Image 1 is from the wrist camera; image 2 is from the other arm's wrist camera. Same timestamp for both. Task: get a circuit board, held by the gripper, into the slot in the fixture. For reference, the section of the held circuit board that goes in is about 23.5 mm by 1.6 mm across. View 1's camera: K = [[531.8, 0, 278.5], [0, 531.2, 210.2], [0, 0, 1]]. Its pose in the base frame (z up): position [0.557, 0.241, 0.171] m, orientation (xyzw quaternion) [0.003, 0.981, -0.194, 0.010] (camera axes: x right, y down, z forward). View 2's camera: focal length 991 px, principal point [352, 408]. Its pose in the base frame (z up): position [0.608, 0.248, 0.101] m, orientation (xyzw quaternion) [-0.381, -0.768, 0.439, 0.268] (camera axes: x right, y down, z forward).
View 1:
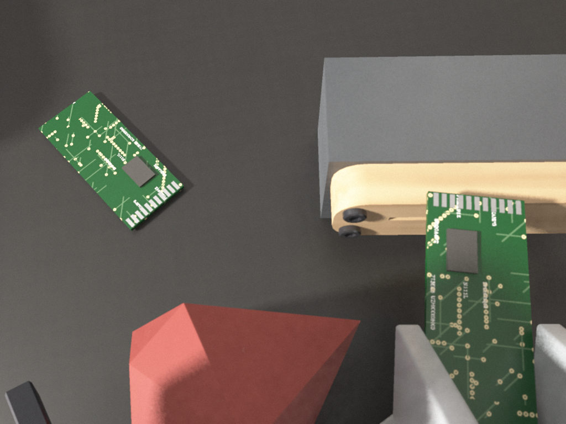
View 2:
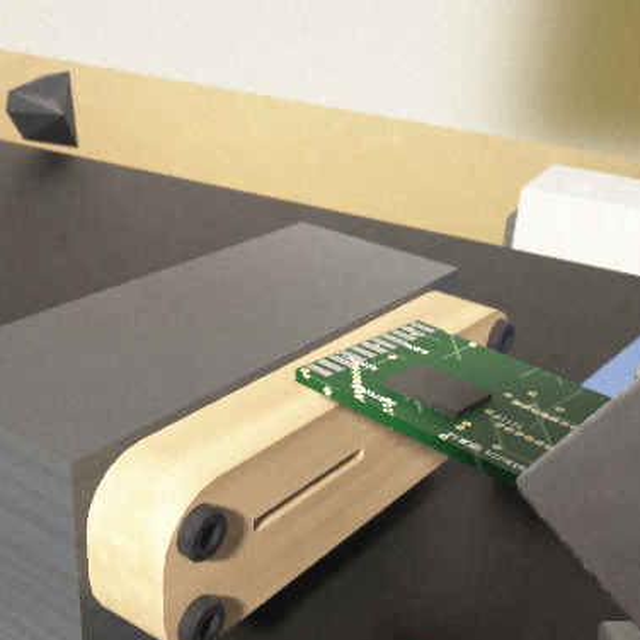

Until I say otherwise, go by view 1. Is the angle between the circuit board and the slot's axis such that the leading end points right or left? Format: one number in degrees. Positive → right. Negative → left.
7

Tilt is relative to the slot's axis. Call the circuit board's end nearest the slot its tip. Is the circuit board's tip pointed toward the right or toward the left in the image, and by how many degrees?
Toward the right, 7°

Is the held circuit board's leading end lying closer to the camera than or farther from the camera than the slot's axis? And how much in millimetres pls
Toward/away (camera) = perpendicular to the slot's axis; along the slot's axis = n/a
15.9 mm closer

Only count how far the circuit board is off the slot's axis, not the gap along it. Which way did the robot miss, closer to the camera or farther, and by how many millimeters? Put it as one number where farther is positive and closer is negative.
-15.9 mm
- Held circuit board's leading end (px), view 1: [474, 196]
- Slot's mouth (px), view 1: [431, 218]
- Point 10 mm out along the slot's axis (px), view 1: [435, 252]
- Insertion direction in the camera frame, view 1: [0.00, -0.92, 0.38]
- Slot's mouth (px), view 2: [312, 487]
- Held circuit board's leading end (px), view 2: [358, 348]
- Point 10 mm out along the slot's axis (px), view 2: [375, 515]
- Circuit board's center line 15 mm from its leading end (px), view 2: [453, 389]
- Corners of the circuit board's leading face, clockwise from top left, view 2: [294, 368], [416, 319], [415, 330], [293, 380]
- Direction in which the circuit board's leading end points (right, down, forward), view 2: [-0.75, -0.36, 0.56]
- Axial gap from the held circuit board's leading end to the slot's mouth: 1.5 mm
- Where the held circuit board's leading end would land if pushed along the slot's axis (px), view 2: [349, 344]
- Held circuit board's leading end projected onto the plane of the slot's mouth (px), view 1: [474, 190]
